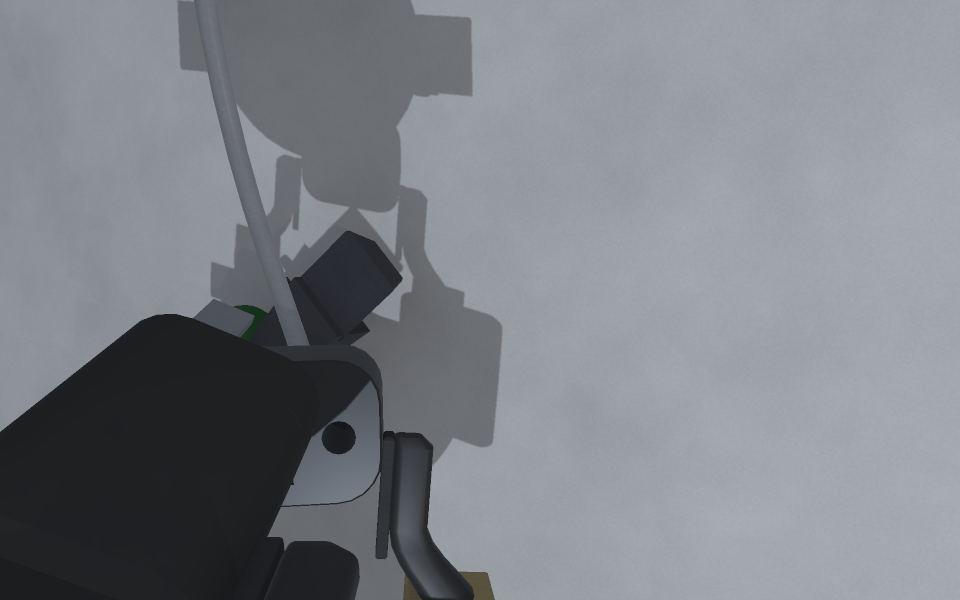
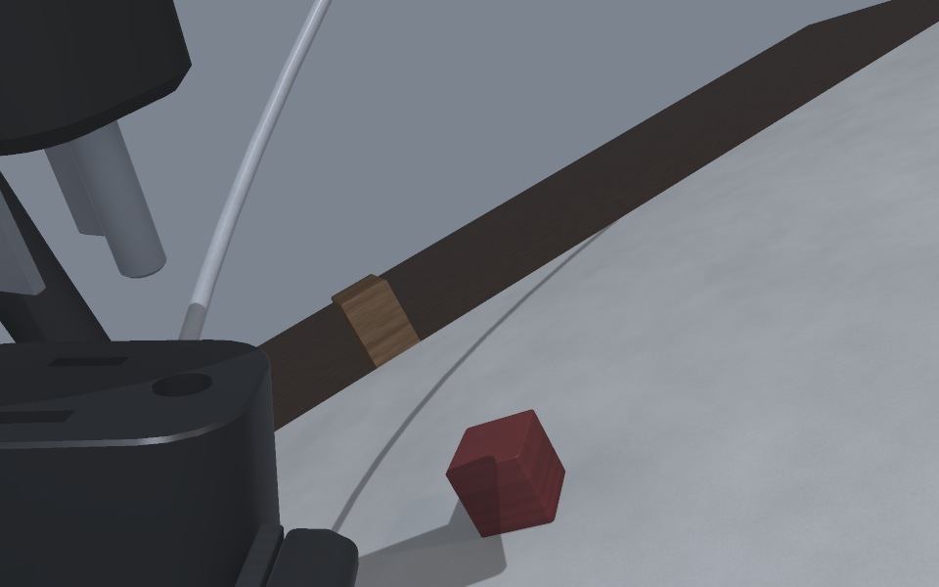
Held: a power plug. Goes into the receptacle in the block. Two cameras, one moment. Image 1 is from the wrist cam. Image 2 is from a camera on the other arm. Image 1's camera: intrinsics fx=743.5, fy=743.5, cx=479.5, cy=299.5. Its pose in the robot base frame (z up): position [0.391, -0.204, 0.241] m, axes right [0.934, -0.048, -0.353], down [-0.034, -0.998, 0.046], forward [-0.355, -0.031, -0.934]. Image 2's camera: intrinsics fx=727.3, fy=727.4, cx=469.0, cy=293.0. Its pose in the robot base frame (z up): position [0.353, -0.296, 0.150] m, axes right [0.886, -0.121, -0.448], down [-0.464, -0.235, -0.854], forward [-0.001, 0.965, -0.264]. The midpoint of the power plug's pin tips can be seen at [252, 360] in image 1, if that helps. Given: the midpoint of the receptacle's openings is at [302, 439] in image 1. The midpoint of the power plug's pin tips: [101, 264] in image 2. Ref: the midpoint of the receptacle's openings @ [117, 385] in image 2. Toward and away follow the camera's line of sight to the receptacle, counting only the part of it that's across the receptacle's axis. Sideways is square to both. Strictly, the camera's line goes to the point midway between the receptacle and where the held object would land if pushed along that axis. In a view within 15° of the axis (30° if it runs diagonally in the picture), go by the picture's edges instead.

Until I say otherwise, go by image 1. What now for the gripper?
Tilt the power plug's tail end 8° to the right and 15° toward the top of the picture, pivoting on its tip. Roll it 24° anticlockwise, as seen from its tail end. Shift the power plug 6.2 mm to the right and 14.4 mm toward the bottom of the picture. Then slide it straight in.
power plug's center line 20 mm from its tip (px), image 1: [203, 424]
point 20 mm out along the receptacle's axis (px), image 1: [285, 476]
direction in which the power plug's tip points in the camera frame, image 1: [0.02, -0.33, 0.94]
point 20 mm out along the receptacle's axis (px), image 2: [90, 169]
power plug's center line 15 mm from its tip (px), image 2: [45, 131]
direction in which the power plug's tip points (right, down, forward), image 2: [0.09, 0.85, 0.53]
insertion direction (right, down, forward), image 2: [-0.02, 0.96, 0.28]
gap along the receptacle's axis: 8.0 mm
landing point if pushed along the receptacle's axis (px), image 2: [110, 335]
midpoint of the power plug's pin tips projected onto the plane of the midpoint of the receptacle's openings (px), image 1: [261, 352]
